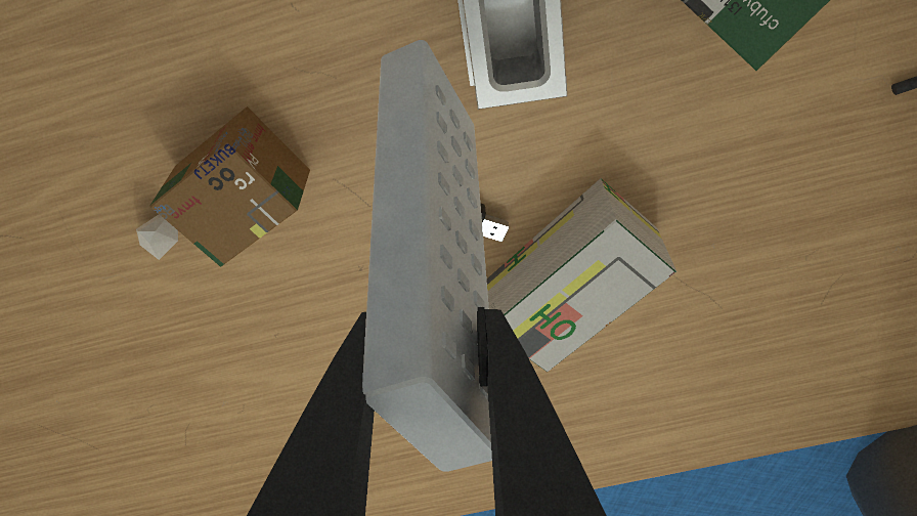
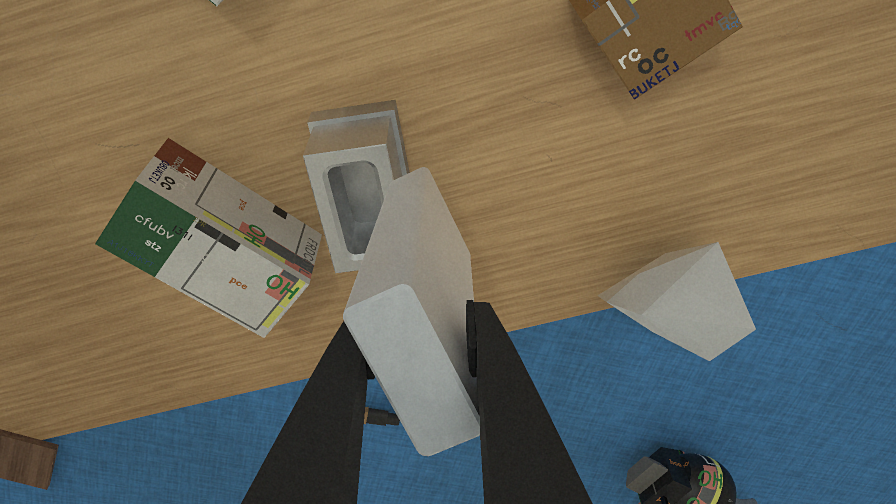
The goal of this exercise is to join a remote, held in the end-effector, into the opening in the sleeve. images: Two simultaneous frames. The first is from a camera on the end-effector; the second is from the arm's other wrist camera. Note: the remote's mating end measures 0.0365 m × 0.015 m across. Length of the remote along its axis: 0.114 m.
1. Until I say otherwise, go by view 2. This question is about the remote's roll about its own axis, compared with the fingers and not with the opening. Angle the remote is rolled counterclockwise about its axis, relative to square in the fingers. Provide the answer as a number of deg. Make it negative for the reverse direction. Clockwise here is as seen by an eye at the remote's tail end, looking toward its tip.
25

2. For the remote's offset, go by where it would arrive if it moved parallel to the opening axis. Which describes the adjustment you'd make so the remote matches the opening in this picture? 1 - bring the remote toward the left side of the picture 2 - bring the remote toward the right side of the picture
1

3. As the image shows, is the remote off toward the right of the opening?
Yes

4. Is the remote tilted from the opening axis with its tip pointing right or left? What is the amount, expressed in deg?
right, 3 degrees

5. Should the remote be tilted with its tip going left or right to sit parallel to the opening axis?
left

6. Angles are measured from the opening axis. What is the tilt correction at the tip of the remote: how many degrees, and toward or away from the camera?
14° toward the camera

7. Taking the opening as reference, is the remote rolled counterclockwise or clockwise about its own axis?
counterclockwise

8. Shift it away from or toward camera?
Away

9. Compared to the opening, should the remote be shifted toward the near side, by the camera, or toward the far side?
Toward the far side, 14.9 mm.
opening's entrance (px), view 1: [514, 27]
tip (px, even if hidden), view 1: [429, 93]
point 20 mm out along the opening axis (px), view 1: [520, 48]
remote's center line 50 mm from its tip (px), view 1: [431, 209]
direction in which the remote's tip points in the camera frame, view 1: [-0.04, -0.75, 0.67]
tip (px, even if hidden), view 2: [430, 220]
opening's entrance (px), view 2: [359, 212]
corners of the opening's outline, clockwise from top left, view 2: [325, 170], [371, 163], [391, 252], [348, 257]
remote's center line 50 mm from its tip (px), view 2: [425, 268]
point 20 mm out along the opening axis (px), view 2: [354, 239]
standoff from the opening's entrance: 27.0 mm
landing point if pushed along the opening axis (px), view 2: [430, 185]
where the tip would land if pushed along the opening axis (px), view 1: [430, 62]
